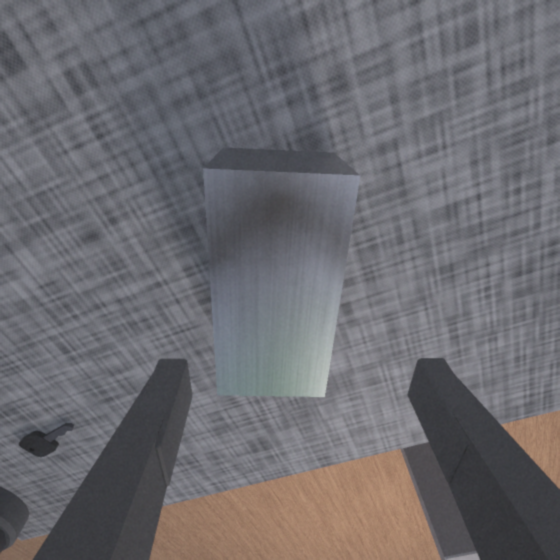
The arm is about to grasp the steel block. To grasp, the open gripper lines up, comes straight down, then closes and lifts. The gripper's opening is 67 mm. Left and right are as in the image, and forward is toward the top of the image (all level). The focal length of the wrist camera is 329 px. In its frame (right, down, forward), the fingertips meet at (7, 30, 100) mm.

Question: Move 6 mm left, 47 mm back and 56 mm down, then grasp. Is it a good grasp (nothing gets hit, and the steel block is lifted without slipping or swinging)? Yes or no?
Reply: No
